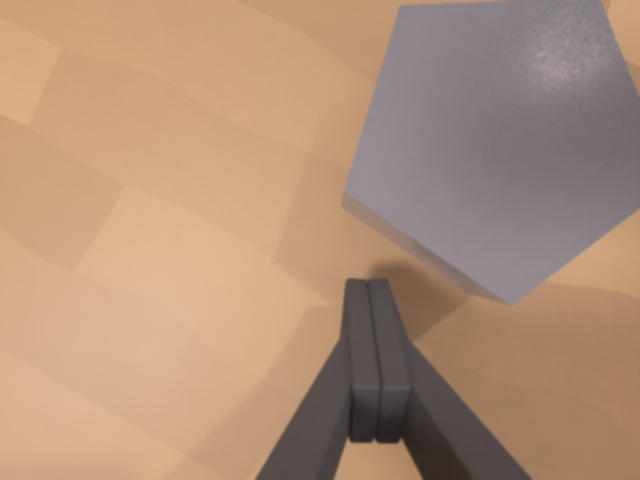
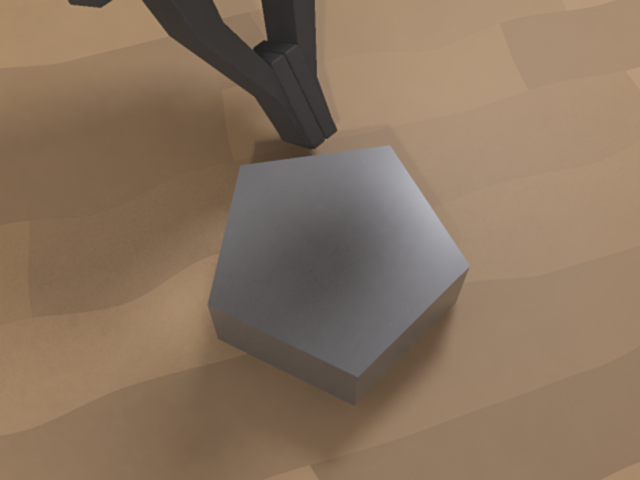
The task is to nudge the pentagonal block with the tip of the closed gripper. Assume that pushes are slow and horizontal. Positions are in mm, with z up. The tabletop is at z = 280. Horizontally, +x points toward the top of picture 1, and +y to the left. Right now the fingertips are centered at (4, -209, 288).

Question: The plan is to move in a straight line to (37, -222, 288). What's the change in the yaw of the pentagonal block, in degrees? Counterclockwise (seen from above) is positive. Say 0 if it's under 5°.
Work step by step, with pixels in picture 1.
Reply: The push goes from (364, 305) to (406, 188).
In picture 1, it goes mostly up.
The center of mass is at (479, 151). Projected to the push's height, it's at (471, 156).
The push's line passes left of the center of mass.
Pushing up, left of the center of mass, turns it clockwise.
Answer: -16
